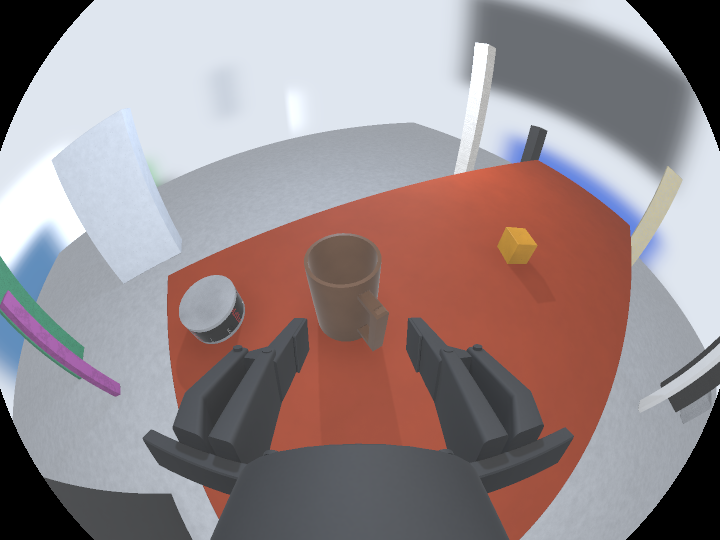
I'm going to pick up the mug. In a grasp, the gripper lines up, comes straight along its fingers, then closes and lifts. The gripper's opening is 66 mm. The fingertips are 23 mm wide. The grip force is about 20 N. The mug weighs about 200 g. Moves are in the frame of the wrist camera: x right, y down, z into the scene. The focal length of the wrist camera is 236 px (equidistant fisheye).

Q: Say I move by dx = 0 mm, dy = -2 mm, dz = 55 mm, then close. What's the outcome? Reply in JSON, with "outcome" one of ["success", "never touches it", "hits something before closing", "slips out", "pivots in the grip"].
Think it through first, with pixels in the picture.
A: Open fingertips: (320, 315) and (394, 315)
Their height above the table: 64 mm
Way in: clear.
The fingers overlap it by 25 mm from their tips.
Width at the pads: 47 mm
Once gripped, the pads press on it head-on.
Weight: about 200 g
Center of mass: (348, 298)
The pads can hold that.
Answer: {"outcome": "success"}

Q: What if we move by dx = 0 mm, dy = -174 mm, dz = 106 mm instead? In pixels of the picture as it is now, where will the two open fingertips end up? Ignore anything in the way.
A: (330, 159) and (386, 159)

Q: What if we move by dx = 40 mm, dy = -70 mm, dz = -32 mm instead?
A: (369, 217) and (484, 222)

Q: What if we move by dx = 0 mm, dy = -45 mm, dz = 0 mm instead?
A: (306, 266) and (407, 266)

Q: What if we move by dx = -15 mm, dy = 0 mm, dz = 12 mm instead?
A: (291, 329) and (382, 330)
